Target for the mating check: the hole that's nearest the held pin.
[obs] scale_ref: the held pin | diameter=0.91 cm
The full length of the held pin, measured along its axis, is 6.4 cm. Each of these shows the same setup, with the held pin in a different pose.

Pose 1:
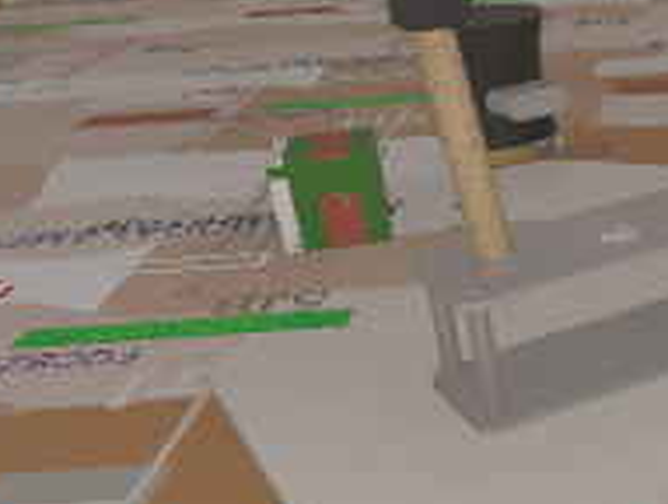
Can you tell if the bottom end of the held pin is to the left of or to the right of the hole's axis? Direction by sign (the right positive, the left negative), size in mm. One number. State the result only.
-0.7
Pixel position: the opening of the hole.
(499, 265)

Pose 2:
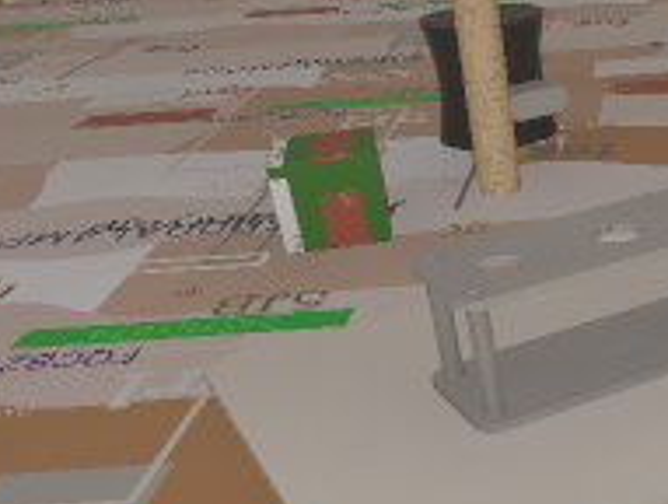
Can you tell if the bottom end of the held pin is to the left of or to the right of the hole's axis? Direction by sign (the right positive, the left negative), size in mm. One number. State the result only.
+2.8
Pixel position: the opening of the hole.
(499, 265)

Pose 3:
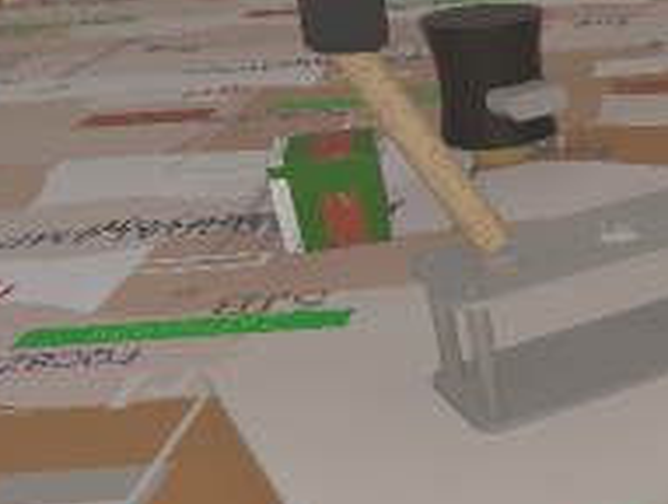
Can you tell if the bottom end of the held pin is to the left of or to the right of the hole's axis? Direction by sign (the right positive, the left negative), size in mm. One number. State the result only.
+0.3
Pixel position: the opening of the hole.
(499, 265)

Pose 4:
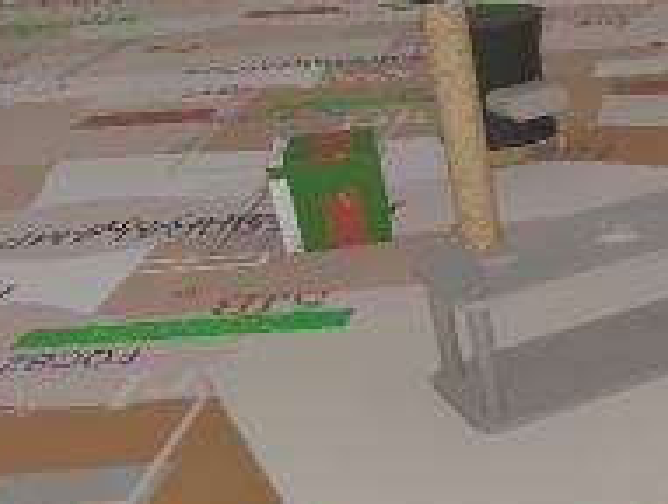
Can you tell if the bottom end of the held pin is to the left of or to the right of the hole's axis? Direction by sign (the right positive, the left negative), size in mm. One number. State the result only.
-3.1
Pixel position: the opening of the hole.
(499, 265)

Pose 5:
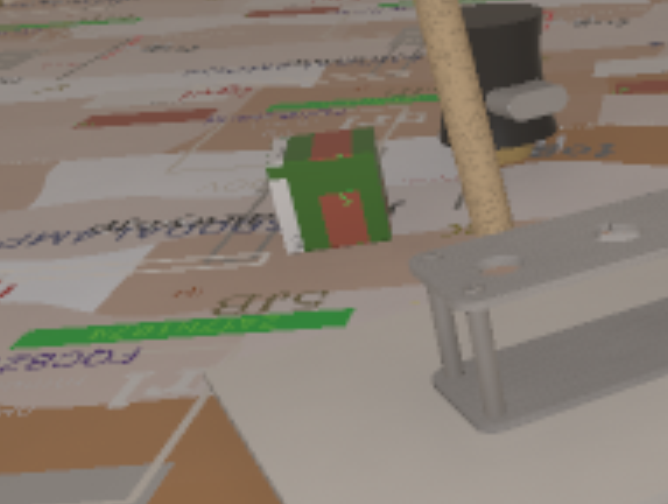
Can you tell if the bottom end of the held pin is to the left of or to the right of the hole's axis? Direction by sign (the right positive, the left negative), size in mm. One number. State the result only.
0.0
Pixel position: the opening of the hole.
(499, 265)

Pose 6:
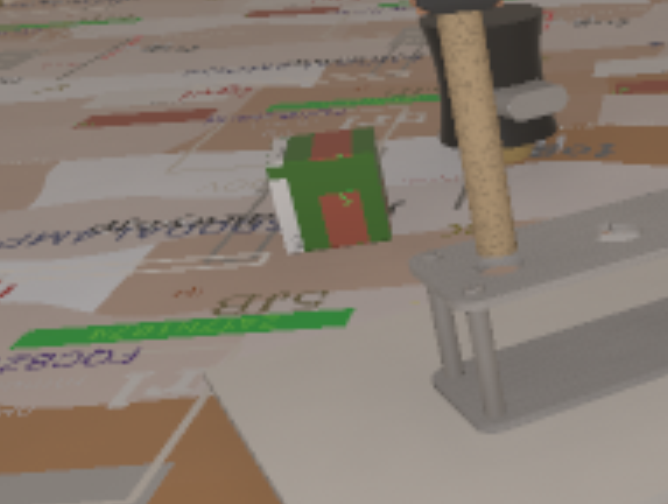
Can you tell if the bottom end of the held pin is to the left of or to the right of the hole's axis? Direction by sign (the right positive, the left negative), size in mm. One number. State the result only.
0.0
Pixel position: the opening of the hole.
(499, 265)

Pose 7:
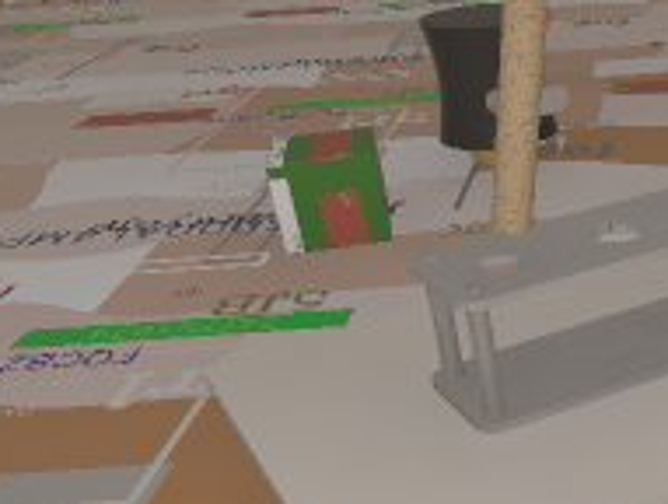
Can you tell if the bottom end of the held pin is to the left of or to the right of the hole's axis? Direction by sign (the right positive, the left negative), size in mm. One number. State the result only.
+4.0
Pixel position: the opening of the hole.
(499, 265)
